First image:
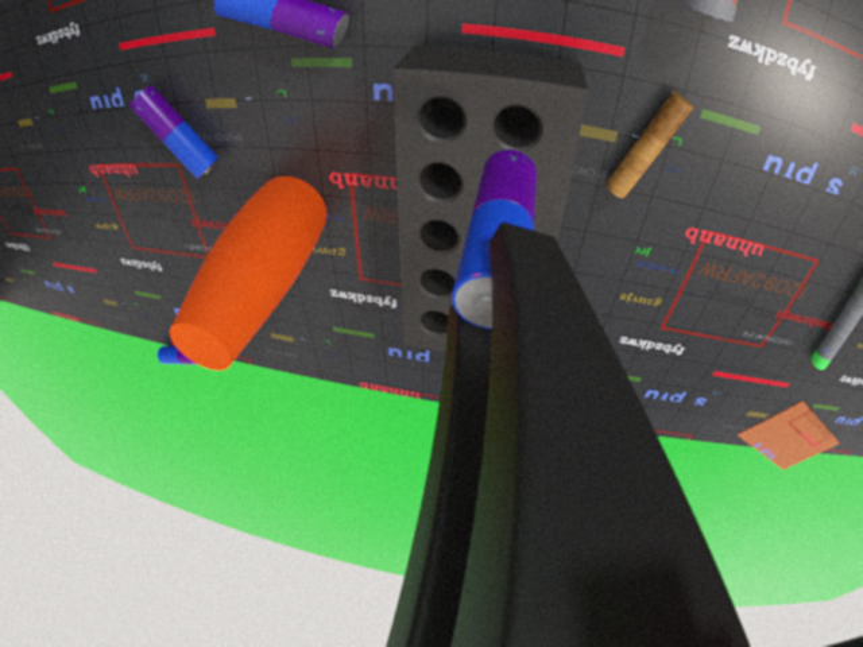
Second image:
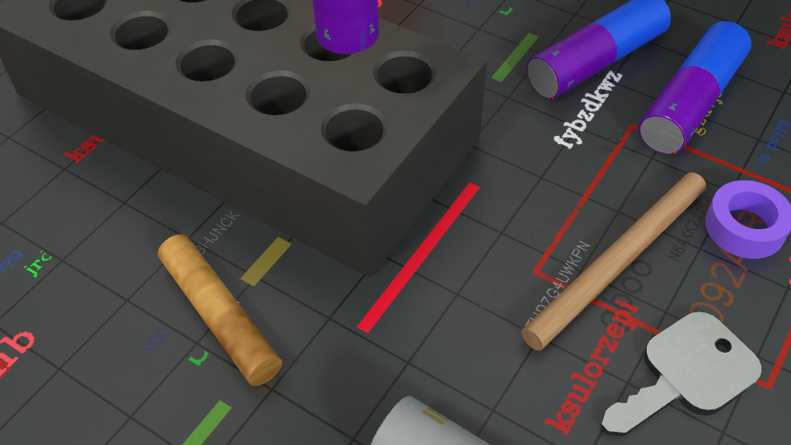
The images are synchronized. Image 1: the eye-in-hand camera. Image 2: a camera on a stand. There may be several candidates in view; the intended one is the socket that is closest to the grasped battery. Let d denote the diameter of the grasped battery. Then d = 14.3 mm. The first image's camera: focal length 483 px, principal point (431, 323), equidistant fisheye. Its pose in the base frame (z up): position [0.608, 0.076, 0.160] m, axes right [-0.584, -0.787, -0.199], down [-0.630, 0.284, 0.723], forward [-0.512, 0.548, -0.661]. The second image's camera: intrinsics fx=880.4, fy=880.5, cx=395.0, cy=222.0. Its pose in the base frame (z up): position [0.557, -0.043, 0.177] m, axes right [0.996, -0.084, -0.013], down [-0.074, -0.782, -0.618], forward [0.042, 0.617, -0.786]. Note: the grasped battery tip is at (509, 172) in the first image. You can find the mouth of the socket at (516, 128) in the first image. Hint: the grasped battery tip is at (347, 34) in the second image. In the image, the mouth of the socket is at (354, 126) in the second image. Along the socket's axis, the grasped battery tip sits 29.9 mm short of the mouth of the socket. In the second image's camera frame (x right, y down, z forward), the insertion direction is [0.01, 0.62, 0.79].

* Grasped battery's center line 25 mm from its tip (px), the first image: (501, 226)
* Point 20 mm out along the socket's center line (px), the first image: (512, 156)
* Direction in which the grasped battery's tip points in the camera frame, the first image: [0.20, -0.72, 0.66]
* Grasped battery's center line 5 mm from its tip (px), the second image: (346, 16)
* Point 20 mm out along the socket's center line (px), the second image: (349, 67)
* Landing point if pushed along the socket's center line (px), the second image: (354, 126)
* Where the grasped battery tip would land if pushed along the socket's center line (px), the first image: (516, 128)
